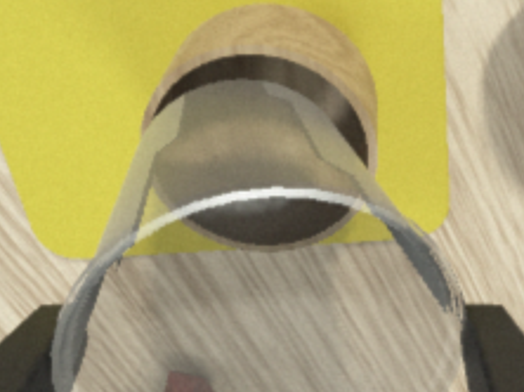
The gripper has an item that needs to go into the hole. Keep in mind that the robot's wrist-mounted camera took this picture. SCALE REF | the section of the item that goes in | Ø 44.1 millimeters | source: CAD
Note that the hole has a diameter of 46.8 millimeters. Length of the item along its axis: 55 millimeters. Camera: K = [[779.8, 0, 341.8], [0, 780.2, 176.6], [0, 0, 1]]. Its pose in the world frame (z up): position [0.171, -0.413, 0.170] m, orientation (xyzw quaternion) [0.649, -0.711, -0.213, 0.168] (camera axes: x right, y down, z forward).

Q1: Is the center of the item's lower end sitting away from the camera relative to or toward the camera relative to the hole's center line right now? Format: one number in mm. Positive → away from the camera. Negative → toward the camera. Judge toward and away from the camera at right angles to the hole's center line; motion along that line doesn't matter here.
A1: 2.8
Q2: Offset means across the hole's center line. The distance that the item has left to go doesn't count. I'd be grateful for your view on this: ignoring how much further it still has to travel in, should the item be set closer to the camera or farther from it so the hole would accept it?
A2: closer
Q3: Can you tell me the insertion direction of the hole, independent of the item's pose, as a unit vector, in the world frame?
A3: [0.00, 0.00, -1.00]
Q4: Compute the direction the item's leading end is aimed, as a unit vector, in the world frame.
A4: [0.02, 0.22, -0.98]
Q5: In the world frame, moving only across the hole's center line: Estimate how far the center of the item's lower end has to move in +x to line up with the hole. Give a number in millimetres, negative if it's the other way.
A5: 1.8
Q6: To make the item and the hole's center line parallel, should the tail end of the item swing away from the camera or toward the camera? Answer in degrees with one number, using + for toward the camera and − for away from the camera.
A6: -4
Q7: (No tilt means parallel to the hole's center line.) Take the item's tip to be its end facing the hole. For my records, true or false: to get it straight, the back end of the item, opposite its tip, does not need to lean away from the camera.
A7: False
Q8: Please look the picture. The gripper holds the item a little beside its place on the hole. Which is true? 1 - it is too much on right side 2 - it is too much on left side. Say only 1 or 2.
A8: 2
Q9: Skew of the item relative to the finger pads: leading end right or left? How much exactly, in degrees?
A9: Left, 11°
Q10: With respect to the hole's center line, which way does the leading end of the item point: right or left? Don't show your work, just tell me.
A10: Left
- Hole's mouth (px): (258, 156)
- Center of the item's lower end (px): (241, 177)
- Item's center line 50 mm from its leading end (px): (265, 341)
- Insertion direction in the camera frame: [0.04, -0.52, 0.85]
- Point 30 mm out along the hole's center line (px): (237, 240)
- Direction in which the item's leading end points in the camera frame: [-0.18, -0.51, 0.84]
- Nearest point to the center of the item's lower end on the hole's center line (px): (255, 168)
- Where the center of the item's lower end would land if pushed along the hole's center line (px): (245, 164)
